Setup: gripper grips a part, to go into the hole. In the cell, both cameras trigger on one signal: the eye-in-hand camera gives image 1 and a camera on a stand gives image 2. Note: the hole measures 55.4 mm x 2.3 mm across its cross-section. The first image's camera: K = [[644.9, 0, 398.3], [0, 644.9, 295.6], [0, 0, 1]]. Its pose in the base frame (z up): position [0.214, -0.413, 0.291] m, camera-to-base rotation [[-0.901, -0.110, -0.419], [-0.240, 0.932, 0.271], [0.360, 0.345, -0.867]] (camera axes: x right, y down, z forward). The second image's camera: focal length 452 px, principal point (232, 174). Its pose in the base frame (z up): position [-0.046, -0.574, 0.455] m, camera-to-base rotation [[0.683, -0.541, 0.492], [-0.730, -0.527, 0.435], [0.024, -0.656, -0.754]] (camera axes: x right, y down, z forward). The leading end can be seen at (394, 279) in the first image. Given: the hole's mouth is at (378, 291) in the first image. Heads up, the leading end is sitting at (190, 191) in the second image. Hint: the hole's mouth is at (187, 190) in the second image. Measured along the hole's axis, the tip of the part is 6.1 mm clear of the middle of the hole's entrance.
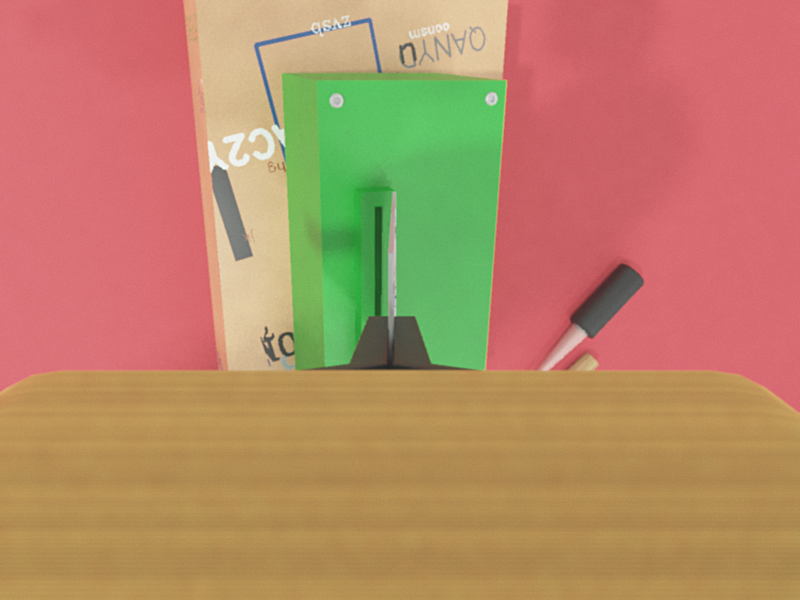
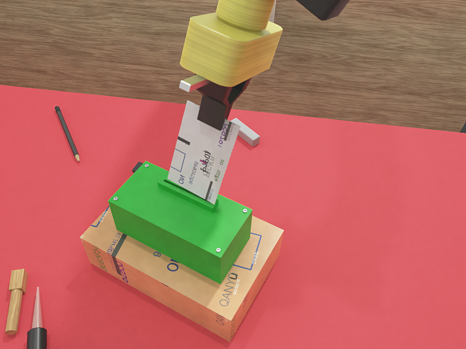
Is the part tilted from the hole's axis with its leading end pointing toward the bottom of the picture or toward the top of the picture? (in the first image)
Down
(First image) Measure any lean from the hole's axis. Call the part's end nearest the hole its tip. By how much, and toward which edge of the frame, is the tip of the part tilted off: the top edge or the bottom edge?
5.6° toward the bottom edge
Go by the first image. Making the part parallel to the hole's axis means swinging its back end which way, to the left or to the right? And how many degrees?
21.0 deg right
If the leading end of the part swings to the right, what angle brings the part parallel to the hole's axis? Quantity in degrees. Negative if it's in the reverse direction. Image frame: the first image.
-21.0
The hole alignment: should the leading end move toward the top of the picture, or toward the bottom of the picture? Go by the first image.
Down
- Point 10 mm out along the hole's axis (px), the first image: (389, 302)
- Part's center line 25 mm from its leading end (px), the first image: (393, 302)
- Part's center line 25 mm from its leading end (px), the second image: (196, 170)
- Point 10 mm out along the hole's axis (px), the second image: (186, 184)
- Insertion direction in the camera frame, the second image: [-0.02, 0.66, 0.75]
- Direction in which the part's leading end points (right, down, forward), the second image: [-0.28, 0.81, 0.52]
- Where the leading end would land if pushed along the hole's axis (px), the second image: (190, 195)
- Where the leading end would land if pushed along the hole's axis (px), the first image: (387, 273)
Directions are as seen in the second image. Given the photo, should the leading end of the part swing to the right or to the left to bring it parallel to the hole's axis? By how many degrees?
16.7 deg right
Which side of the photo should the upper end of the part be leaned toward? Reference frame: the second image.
The left.
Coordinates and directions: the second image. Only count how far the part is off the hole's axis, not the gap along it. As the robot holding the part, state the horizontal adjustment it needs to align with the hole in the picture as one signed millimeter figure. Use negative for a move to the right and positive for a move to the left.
+3 mm
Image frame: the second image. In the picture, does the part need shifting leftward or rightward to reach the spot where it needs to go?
It needs shifting leftward.
